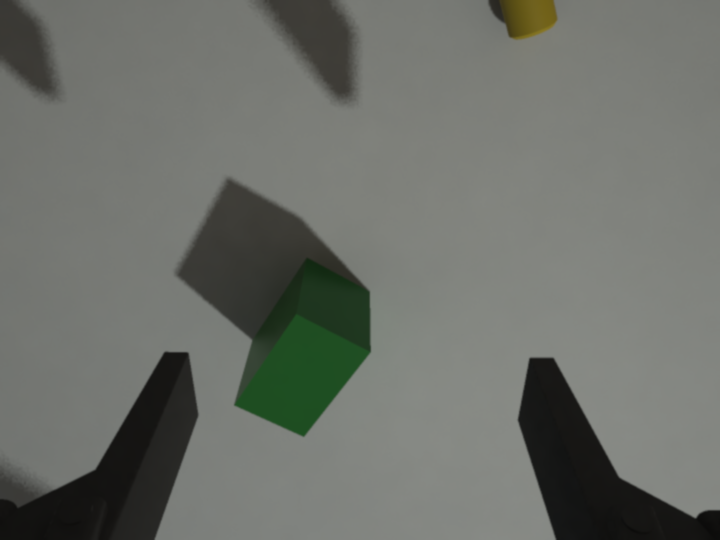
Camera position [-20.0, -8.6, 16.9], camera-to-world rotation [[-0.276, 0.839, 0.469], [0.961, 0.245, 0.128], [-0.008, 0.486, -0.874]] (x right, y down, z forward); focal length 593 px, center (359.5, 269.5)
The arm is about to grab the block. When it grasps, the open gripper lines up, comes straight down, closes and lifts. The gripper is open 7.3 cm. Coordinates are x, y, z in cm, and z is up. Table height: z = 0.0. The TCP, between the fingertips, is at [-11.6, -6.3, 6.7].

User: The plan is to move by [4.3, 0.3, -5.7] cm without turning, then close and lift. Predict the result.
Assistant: It's held firmly, and lifts cleanly.

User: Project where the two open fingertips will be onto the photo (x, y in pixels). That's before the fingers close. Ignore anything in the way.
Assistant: [225, 372] and [439, 375]

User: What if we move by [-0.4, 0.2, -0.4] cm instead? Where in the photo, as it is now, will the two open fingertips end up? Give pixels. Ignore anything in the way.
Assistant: [210, 363] and [535, 368]
